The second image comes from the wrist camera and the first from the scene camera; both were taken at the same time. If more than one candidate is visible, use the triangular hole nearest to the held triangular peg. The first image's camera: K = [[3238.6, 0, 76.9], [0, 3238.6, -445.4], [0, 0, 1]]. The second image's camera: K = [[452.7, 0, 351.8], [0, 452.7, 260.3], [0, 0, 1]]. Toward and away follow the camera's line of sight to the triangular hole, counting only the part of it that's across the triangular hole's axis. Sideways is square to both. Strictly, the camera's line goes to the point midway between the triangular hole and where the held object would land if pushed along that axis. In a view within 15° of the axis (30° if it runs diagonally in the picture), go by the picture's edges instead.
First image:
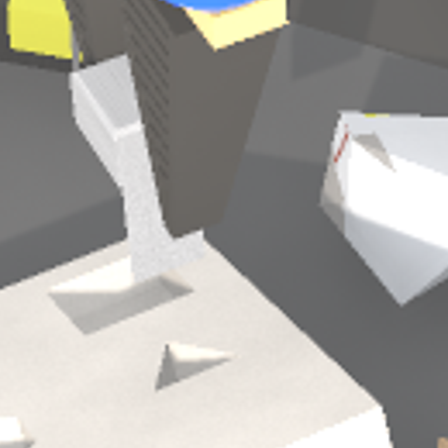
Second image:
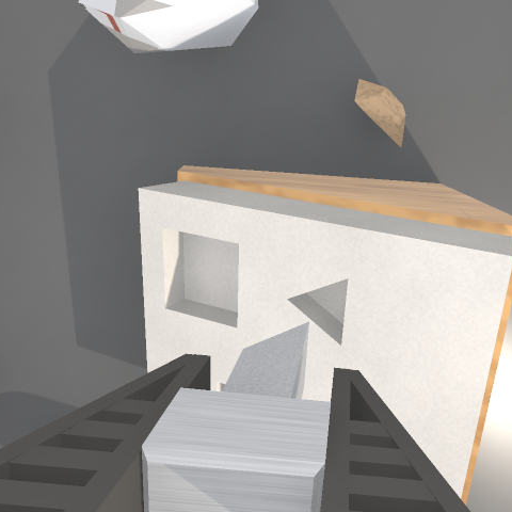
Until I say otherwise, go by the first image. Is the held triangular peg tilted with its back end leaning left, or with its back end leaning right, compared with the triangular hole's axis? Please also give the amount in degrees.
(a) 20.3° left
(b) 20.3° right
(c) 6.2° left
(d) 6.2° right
d
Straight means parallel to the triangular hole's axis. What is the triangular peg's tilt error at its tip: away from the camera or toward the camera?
The tip is off by 17.9° away from the camera.
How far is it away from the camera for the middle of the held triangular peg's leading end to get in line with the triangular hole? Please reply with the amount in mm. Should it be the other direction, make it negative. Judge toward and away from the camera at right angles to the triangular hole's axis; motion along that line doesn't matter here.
1.2
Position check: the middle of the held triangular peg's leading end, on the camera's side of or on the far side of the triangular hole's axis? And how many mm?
1.2 mm to the camera's side
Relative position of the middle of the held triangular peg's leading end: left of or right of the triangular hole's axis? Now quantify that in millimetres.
0.0 mm
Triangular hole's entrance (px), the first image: [187, 362]
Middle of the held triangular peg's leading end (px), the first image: [159, 255]
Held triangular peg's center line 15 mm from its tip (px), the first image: [153, 193]
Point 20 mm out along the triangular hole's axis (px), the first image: [161, 263]
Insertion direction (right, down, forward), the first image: [0.24, 0.94, 0.24]
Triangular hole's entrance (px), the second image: [324, 308]
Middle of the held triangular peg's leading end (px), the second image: [285, 352]
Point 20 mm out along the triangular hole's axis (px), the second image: [285, 345]
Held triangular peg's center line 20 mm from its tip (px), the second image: [265, 417]
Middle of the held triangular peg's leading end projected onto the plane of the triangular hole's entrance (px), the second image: [329, 310]
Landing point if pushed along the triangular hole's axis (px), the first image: [188, 366]
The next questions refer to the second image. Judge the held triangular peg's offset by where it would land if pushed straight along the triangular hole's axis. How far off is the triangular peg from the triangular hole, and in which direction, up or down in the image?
1.1 mm down
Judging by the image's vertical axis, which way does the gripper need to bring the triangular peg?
Up
